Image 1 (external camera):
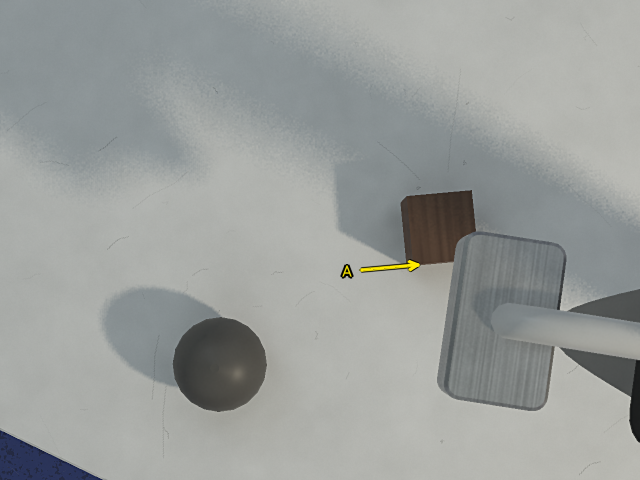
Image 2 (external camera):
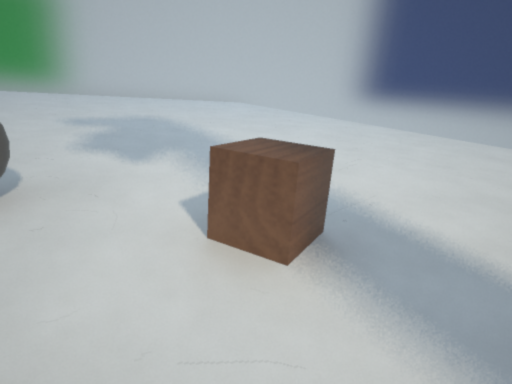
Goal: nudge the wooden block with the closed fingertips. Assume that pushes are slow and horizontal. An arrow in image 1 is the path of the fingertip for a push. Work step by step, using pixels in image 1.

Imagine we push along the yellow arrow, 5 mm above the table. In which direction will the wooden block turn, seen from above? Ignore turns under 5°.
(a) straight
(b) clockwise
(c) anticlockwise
Center of mass: (438, 229)
Path: (361, 269) to (417, 264)
Looking along the push, its line passes 24 mm right of the center of mass.
Pushing on the right turns it counterclockwise.
Answer: c
